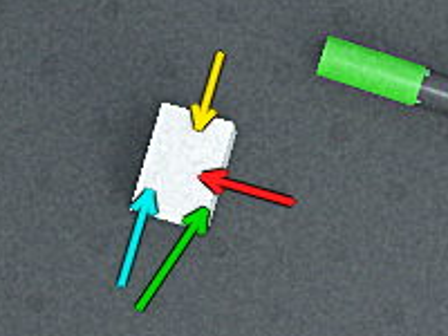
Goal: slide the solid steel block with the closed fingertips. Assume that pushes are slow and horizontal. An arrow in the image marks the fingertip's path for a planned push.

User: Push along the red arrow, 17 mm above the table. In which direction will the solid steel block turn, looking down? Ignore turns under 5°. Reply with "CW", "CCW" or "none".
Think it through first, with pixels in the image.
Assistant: The push goes from (290, 202) to (204, 176).
In the image, it goes mostly left.
The center of mass is at (185, 169).
The push's line passes through the center of mass.
Pushing left, through the center of mass, slides it with almost no turn.
Answer: none
